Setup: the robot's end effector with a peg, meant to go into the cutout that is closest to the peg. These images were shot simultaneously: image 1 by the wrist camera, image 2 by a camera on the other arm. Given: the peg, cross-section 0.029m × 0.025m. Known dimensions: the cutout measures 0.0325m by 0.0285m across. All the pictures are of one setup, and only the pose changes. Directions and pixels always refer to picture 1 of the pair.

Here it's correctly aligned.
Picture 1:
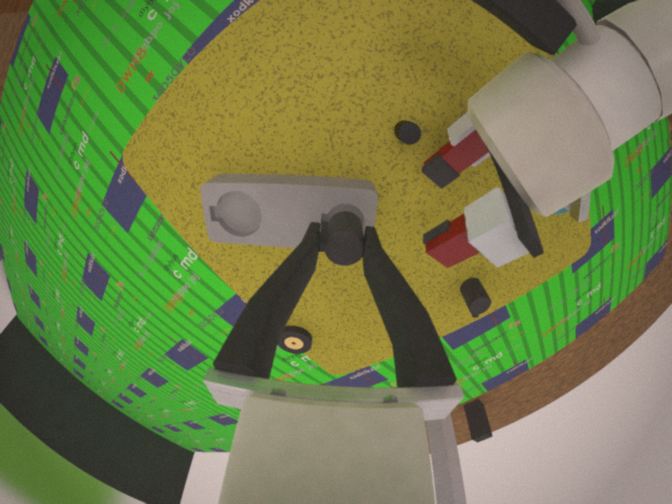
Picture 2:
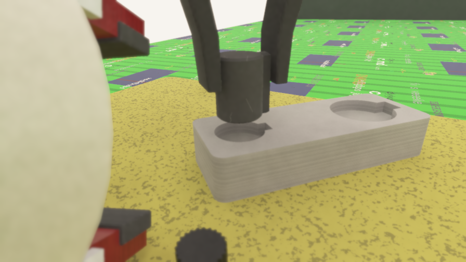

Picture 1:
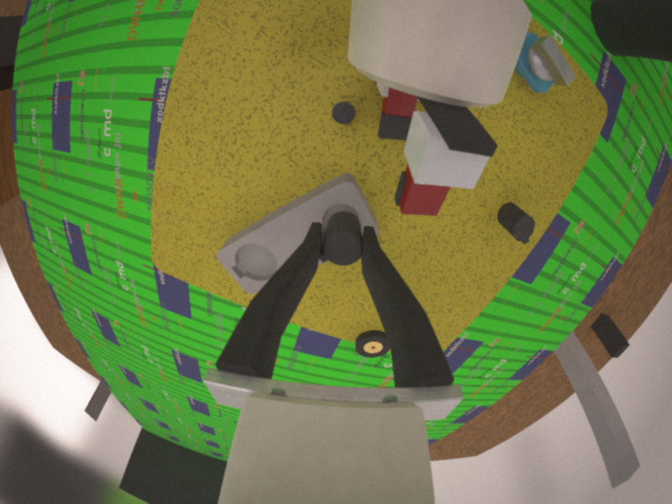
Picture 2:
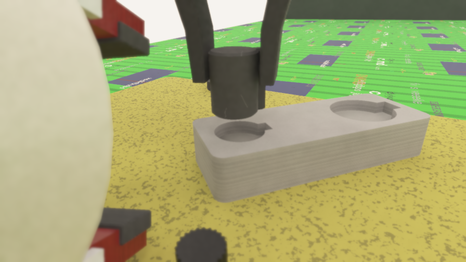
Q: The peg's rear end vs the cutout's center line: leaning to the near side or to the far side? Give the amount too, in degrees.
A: 0.0°
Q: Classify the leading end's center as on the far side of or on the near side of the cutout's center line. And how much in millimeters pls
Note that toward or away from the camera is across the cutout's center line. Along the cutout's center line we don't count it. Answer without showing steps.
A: Near side, 1.3 mm
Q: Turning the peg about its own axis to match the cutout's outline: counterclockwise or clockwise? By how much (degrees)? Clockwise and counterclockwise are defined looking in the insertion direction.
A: Counterclockwise, 0.6°
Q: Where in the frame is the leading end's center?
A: x=343, y=226
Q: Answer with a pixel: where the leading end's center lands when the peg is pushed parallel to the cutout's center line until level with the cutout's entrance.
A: x=344, y=219
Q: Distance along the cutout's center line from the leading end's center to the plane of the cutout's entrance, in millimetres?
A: 11.7 mm

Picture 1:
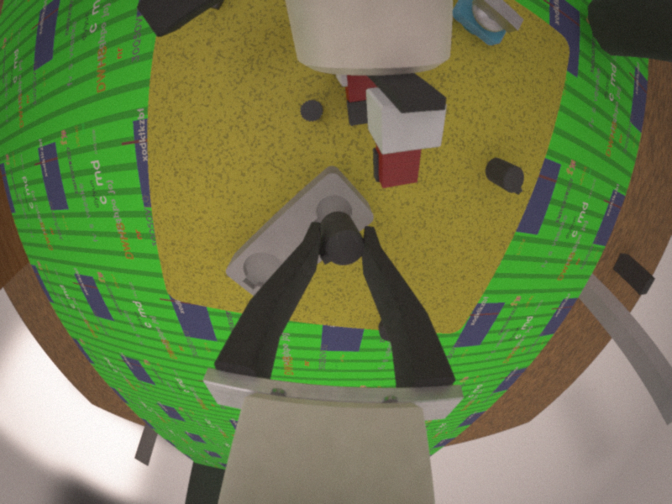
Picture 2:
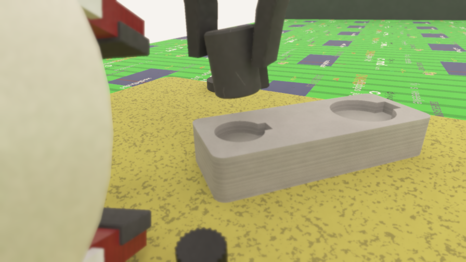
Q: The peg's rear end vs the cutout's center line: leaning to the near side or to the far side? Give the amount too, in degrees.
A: Near side, 0.1°
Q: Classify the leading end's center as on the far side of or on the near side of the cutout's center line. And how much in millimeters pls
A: Far side, 2.5 mm
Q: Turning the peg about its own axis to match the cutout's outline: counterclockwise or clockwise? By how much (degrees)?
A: Counterclockwise, 12.8°
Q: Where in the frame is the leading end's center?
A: x=336, y=226
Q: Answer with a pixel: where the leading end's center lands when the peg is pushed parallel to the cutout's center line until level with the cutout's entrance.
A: x=335, y=215
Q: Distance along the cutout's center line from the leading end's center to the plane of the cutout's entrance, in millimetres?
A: 21.4 mm

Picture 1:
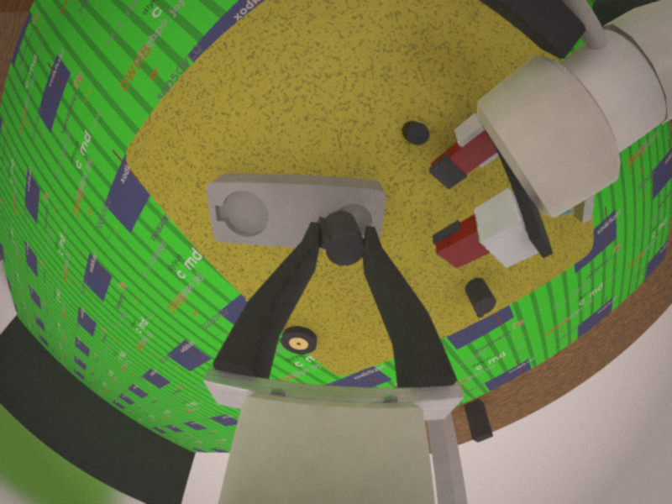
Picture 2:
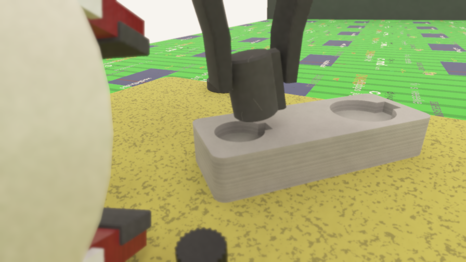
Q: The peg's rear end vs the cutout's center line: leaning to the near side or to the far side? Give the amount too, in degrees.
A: Far side, 2.3°
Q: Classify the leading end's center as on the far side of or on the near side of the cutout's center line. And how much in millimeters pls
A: Near side, 0.7 mm
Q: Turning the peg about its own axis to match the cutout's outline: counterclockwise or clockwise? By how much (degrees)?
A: Counterclockwise, 17.1°
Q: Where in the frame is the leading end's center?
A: x=339, y=225
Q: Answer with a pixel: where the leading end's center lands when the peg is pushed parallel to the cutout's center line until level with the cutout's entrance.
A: x=339, y=220
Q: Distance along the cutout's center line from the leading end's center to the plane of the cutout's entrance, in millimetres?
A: 9.0 mm
